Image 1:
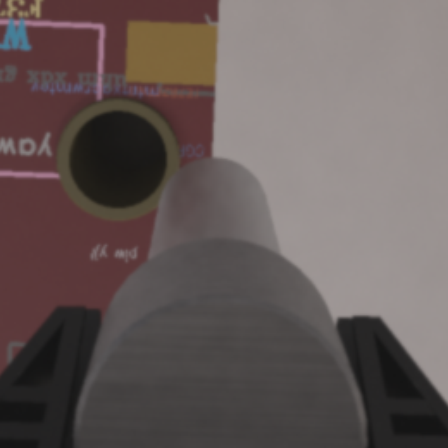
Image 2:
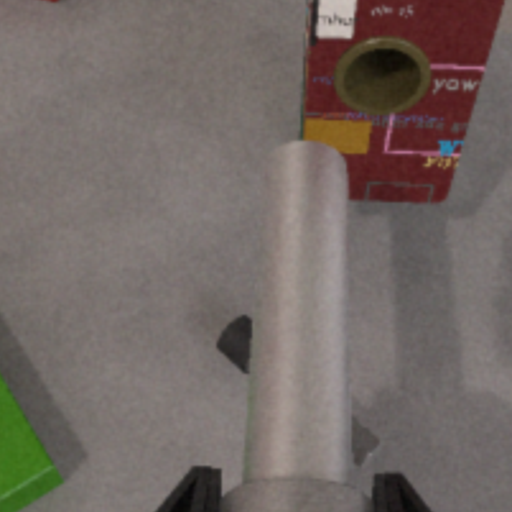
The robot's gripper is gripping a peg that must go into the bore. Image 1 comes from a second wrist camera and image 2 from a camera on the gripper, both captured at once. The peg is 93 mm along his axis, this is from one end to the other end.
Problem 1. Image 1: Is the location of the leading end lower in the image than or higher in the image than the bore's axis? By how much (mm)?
3.2 mm lower

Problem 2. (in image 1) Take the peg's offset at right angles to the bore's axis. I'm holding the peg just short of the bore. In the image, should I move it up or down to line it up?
up

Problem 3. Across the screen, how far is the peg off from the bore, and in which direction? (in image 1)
17.9 mm to the right

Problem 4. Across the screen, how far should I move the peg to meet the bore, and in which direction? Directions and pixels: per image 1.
17.9 mm to the left
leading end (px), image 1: [213, 211]
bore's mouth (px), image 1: [118, 159]
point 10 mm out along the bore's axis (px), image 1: [113, 168]
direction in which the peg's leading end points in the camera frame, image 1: [-0.02, -0.03, 1.00]
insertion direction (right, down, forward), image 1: [-0.02, -0.03, 1.00]
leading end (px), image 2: [305, 170]
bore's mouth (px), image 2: [382, 80]
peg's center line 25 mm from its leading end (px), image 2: [302, 266]
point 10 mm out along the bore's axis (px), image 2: [383, 108]
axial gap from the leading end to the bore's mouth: 33.0 mm
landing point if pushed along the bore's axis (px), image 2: [307, 68]
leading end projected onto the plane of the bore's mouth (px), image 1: [212, 175]
